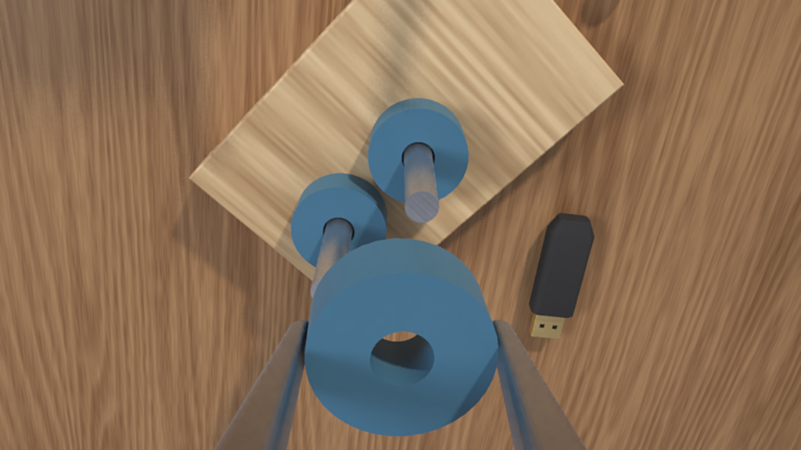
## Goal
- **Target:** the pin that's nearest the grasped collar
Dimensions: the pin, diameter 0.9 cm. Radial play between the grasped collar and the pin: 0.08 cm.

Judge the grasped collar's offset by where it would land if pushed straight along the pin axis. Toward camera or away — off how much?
2.0 mm toward the camera.
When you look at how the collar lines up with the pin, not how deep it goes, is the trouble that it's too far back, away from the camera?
No
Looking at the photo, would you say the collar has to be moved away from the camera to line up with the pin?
Yes
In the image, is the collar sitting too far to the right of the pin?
No
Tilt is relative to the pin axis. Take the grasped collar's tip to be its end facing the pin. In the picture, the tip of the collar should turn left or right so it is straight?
right
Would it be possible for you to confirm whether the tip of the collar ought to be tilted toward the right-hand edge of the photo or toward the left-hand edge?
It ought to be tilted toward the right-hand edge.
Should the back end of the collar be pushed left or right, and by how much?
Left, 3°
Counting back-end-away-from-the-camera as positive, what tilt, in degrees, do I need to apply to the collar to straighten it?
2 degrees
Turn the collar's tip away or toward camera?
toward
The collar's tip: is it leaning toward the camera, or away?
away
